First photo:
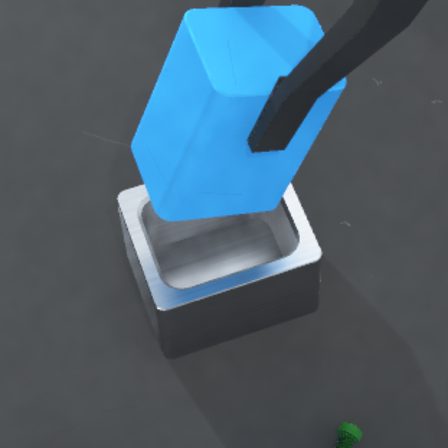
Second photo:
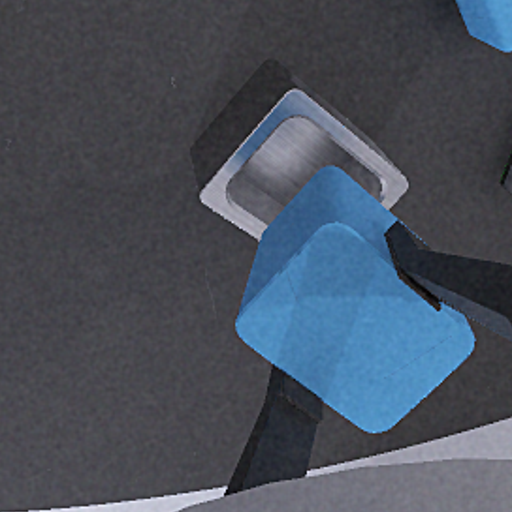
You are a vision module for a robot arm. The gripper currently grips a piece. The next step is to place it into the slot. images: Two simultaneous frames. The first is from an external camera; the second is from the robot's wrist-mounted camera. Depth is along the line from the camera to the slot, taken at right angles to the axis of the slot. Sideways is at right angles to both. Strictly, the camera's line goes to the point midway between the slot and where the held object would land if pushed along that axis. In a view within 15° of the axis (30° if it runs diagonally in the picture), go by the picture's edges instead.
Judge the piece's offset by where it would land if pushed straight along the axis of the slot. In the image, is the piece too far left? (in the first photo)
Yes
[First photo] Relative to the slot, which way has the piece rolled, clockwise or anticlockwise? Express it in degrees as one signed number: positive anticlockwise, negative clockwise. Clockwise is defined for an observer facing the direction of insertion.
0
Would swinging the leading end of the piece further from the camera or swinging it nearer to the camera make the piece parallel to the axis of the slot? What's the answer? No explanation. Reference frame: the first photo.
Further
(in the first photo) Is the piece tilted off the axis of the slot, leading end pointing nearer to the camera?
Yes
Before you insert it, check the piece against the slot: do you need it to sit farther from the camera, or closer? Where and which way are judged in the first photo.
Farther
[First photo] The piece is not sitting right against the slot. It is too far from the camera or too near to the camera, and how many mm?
Too near to the camera, by 1.1 mm.
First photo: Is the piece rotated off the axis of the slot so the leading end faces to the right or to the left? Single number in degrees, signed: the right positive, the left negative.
-20
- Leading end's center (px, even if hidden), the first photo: x=204, y=174
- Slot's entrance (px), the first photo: x=217, y=224
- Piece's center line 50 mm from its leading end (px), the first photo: x=247, y=86
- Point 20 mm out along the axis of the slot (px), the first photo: x=215, y=198
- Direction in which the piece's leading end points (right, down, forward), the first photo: [-0.31, 0.60, 0.74]
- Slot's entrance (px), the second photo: x=309, y=191
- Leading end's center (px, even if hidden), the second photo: x=346, y=247
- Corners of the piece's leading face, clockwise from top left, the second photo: x=329, y=161, x=433, y=252, x=361, y=326, x=256, y=240
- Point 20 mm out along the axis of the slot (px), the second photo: x=323, y=215
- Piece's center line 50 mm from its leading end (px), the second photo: x=353, y=305
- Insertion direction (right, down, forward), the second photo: [-0.27, -0.43, 0.86]
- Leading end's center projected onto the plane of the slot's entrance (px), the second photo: x=316, y=196
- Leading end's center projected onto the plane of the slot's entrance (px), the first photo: x=208, y=228
